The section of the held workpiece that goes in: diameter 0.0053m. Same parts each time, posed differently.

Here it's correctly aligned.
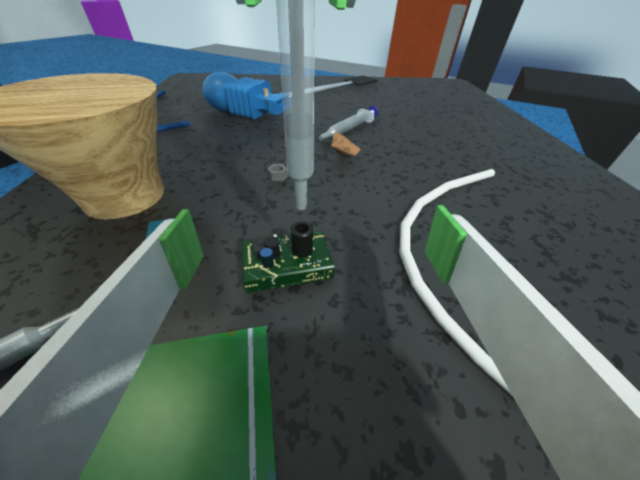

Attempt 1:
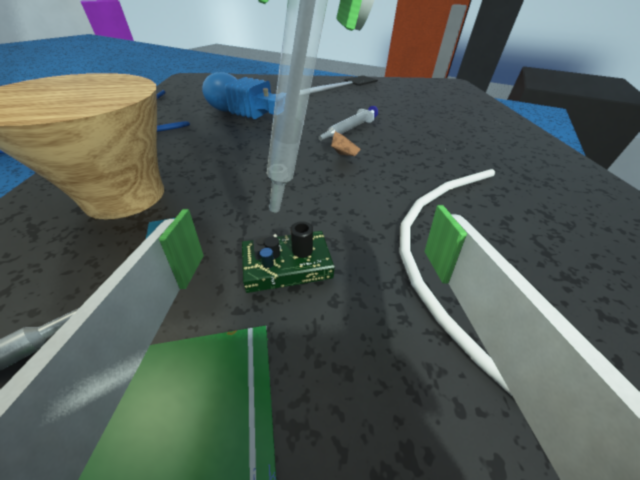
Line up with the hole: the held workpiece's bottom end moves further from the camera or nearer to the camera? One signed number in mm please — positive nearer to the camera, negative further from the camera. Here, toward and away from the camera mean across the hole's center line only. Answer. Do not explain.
-1

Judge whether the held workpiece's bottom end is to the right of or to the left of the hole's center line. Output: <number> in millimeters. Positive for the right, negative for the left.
-11

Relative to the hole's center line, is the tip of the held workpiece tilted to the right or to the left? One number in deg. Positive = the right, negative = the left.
-12

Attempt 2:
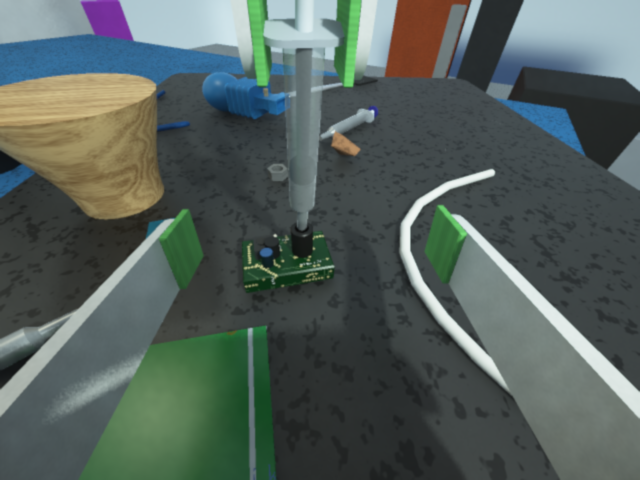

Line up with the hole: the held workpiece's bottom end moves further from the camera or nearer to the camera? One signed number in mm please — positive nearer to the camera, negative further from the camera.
0

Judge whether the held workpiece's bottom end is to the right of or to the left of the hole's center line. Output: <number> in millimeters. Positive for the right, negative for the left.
0

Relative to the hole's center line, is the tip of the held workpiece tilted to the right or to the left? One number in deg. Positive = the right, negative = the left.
-1

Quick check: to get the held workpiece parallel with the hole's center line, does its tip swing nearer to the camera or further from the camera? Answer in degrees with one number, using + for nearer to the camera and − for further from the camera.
14

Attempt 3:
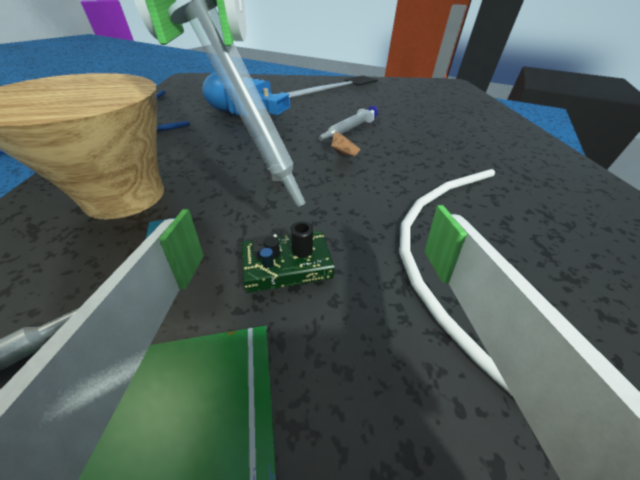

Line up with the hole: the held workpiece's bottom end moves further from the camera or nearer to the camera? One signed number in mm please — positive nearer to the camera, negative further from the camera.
2

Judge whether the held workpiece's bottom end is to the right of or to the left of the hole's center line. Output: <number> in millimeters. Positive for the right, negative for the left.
0

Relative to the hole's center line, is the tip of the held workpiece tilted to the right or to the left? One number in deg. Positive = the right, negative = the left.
25

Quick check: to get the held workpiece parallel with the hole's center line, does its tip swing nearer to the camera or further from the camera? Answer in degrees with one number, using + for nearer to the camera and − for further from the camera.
-21

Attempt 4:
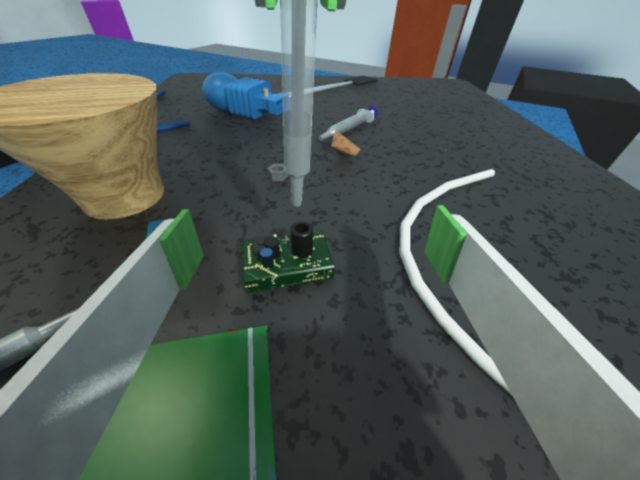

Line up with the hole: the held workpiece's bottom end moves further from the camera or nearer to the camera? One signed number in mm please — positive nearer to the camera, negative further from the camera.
3

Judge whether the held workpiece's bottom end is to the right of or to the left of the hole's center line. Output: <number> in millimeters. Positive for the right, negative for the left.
-2

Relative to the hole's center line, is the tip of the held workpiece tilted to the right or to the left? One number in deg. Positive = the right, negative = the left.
-2

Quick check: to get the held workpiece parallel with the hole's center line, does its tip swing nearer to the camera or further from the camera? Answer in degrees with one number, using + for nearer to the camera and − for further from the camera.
0

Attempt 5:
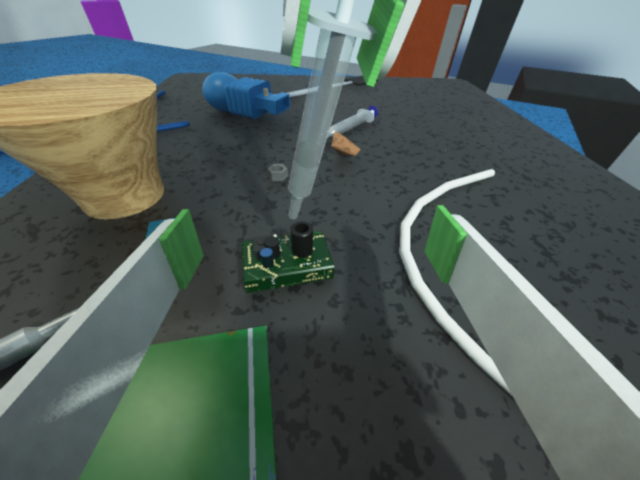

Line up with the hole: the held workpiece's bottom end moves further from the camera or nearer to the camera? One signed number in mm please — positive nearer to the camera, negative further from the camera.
7

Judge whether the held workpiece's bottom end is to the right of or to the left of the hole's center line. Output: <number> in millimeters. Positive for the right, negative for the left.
-4

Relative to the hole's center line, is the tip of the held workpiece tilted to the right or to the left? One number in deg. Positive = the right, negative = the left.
-12

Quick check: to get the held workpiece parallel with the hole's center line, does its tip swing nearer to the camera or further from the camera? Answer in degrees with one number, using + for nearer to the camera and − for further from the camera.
8

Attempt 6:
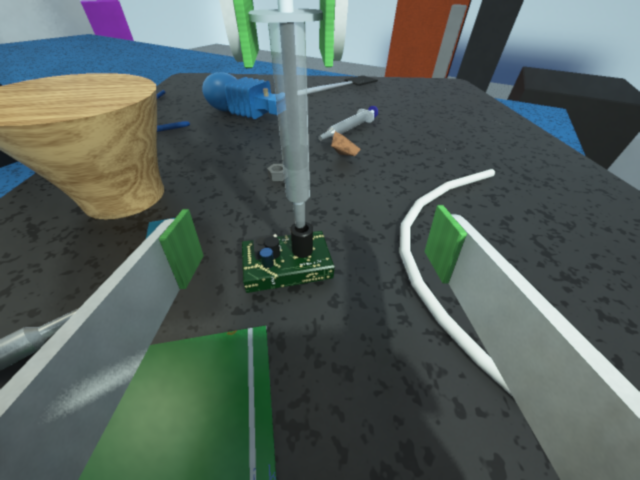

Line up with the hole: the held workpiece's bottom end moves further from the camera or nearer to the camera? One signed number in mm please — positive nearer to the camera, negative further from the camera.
2

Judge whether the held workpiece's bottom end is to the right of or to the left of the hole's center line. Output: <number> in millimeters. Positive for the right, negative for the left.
-1

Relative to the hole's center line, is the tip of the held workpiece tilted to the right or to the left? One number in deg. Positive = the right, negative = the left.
1

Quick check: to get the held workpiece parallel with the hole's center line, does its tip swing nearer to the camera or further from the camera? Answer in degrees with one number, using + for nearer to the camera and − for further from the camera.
2

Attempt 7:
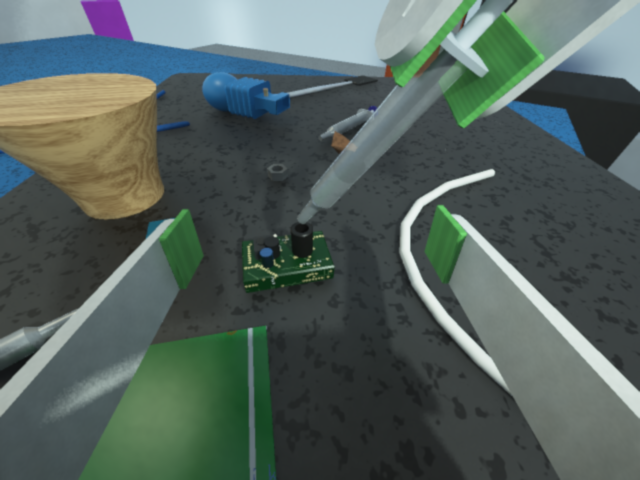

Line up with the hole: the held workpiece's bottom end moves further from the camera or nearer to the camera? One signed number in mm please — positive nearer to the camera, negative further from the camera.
-4

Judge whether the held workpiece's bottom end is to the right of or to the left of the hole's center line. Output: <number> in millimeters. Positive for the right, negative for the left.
0

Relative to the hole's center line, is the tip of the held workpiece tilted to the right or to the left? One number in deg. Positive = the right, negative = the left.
-28

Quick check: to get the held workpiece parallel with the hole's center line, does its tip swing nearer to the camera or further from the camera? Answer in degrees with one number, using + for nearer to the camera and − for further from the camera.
16
